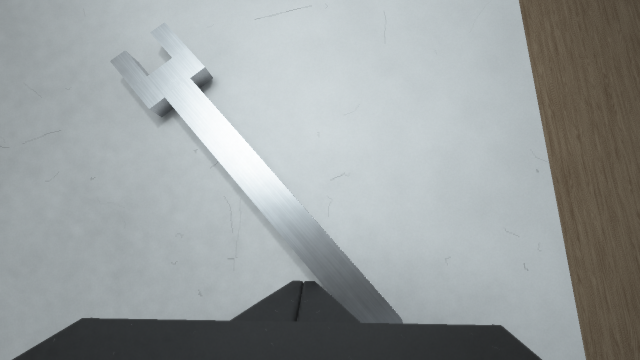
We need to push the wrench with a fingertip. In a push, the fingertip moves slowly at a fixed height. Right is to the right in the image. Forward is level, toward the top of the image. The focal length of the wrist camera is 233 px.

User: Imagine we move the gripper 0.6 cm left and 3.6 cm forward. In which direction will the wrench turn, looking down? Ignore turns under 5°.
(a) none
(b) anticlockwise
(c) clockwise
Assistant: b

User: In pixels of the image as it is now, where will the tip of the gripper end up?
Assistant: (293, 218)

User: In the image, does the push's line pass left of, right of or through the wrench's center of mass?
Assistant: Right of it
